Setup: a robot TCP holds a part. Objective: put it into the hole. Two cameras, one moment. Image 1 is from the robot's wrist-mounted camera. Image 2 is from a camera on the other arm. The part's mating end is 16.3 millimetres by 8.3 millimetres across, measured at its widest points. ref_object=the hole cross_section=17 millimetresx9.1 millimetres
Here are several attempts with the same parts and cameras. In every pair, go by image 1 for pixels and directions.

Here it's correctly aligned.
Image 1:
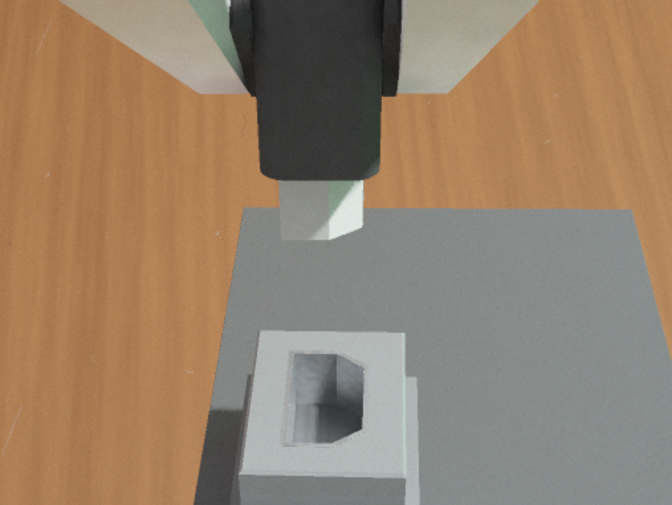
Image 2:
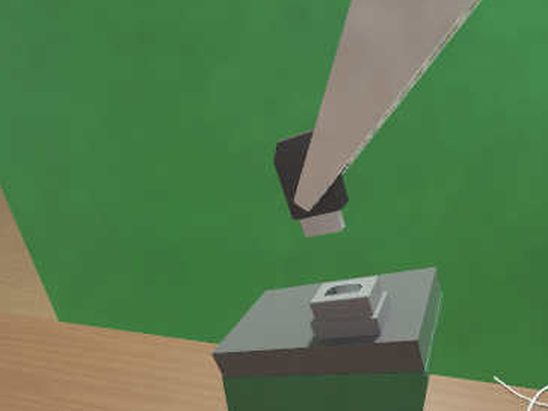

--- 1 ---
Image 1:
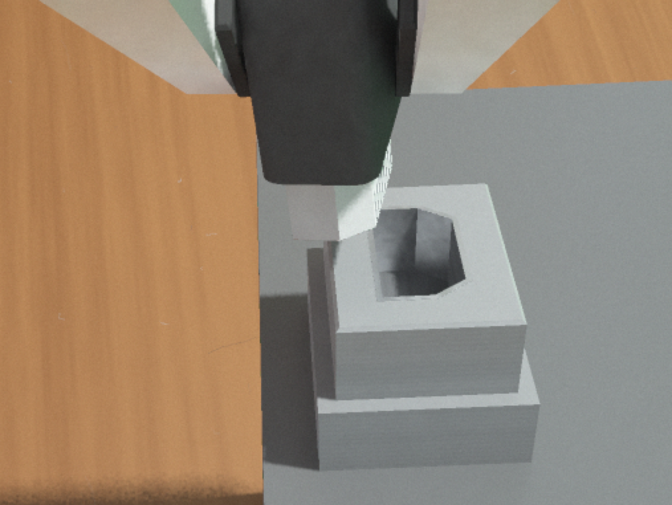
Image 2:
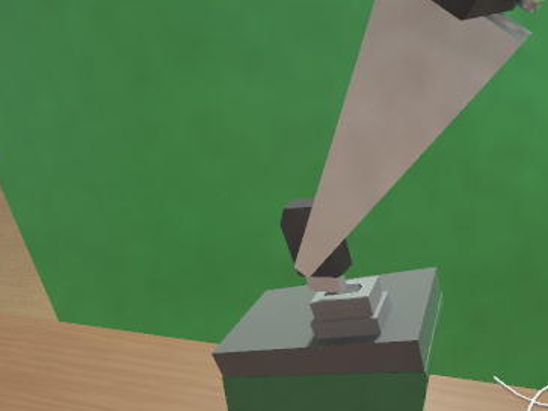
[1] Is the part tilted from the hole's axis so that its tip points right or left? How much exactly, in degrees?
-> right, 5°
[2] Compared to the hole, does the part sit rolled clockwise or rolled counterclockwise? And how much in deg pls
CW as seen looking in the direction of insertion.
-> clockwise, 14°
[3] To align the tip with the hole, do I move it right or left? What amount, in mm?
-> right, 7.9 mm

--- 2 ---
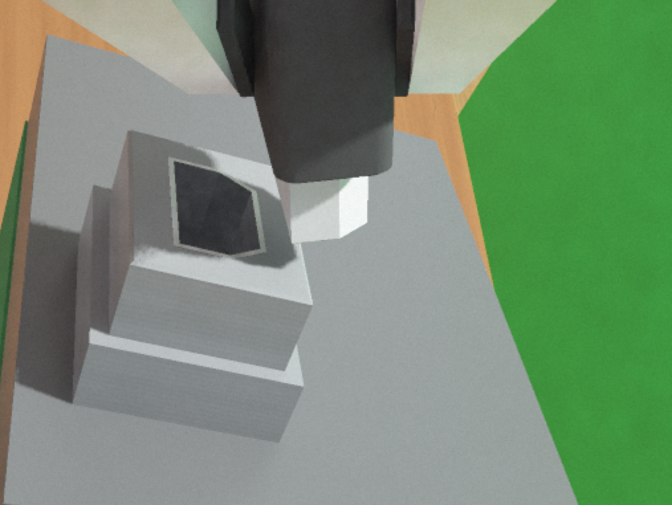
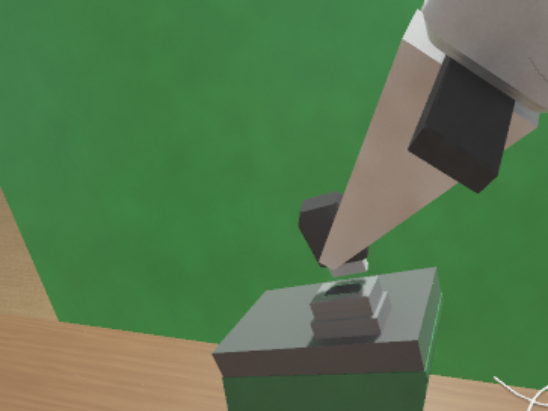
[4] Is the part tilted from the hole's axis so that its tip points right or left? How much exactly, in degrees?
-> right, 20°
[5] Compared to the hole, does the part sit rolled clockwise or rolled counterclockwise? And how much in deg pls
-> counterclockwise, 2°
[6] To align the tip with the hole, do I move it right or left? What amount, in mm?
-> left, 10.1 mm

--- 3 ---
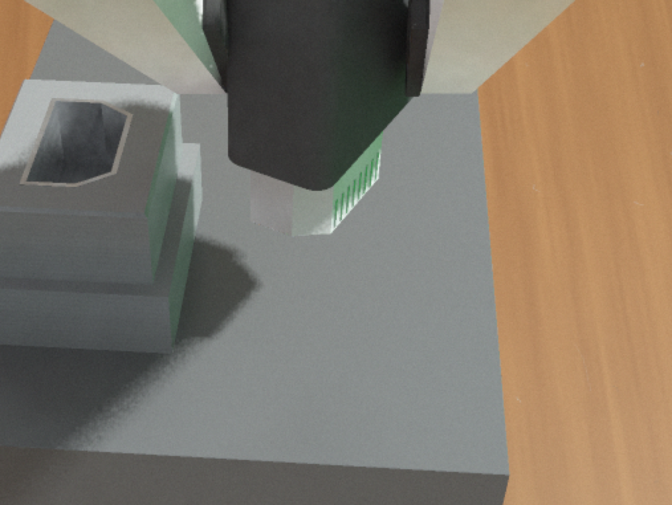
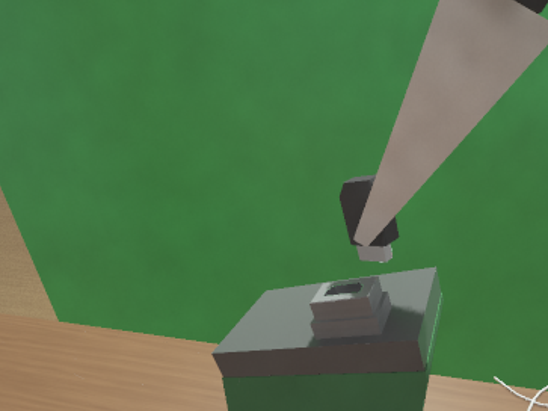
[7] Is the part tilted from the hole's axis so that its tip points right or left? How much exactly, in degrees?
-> left, 1°
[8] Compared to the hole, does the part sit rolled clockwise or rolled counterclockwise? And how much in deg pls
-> clockwise, 25°
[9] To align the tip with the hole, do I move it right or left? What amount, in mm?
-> left, 26.5 mm
